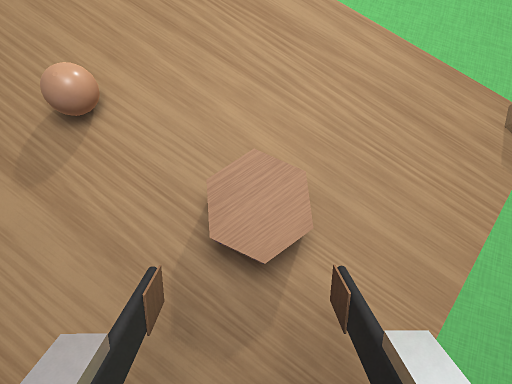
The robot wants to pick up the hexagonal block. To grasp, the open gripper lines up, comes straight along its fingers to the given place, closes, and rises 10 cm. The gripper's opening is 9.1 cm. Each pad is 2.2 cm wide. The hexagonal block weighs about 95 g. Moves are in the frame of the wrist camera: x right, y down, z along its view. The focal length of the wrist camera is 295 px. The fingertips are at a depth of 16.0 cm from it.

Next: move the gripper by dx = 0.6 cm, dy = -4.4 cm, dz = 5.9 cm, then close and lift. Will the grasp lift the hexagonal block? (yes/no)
yes

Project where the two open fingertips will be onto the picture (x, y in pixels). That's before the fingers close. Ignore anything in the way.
(196, 198) and (319, 199)

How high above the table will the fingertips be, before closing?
2.4 cm
